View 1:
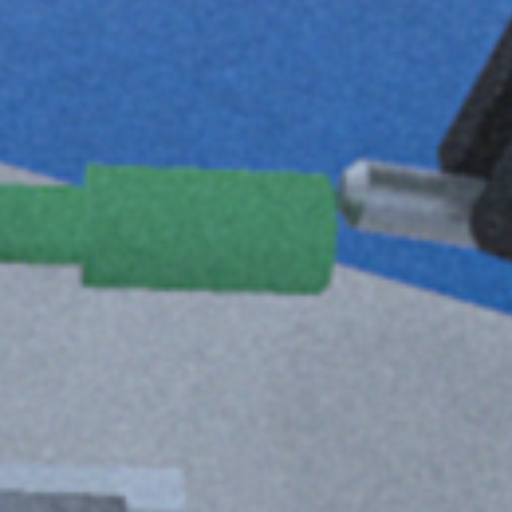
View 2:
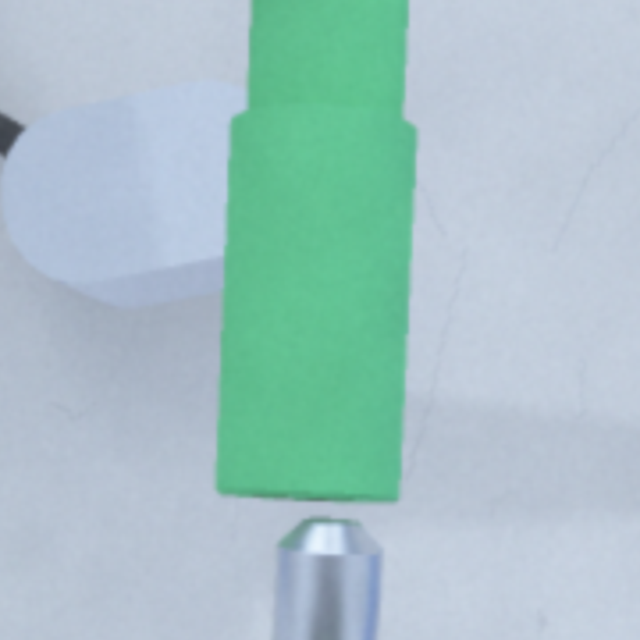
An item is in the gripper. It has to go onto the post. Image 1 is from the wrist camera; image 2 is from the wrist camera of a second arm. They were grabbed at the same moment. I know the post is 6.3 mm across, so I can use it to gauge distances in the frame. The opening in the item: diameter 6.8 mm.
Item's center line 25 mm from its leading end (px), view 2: (326, 69)
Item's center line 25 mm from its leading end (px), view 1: (47, 224)
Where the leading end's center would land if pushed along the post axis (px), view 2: (306, 512)

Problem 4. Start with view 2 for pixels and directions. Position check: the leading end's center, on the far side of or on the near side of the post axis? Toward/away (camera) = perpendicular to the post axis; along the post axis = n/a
Far side

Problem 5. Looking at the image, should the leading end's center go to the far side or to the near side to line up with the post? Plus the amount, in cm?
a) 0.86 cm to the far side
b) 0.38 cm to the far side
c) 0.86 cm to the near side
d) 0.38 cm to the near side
d
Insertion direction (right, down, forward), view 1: [0.99, 0.16, 0.04]
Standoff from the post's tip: 0.08 cm
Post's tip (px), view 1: (341, 191)
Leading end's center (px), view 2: (307, 499)
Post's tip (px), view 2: (331, 521)

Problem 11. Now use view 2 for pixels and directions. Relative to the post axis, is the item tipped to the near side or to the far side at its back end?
Far side

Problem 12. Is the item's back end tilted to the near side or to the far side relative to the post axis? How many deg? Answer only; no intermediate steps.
Far side, 7 degrees

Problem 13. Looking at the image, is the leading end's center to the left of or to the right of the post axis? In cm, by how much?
Left, 0.15 cm

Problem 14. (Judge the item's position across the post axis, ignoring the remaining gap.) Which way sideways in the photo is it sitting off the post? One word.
left
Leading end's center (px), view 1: (324, 234)
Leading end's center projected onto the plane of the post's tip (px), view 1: (332, 235)
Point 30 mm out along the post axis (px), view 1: (12, 138)
